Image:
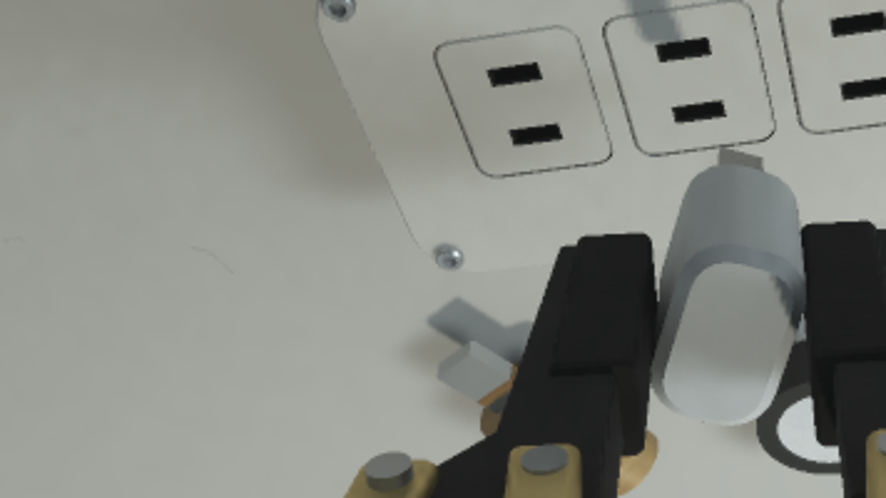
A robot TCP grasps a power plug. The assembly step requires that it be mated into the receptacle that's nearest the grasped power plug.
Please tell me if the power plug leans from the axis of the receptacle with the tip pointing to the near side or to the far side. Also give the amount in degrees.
Far side, 20°
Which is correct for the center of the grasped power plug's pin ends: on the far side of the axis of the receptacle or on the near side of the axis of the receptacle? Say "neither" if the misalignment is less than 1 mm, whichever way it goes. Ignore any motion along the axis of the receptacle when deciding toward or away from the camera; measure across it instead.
neither
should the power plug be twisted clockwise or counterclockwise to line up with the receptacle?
counterclockwise
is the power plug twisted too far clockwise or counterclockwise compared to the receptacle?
clockwise
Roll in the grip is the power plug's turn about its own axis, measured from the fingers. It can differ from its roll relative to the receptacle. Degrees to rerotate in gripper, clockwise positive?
-19°
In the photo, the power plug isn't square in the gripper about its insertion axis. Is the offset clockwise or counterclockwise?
Clockwise
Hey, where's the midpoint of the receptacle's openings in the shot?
(691, 81)
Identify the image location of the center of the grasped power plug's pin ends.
(728, 194)
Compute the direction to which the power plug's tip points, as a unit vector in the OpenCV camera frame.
[0.03, -0.41, 0.91]
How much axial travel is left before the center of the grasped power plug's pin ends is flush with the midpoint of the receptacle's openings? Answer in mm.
25 mm
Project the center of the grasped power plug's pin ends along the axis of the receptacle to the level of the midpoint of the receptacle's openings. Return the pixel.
(727, 84)
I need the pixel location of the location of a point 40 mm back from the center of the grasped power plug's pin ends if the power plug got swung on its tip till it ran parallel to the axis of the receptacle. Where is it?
(729, 412)
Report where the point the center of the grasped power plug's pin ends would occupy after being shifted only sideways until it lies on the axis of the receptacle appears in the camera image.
(688, 192)
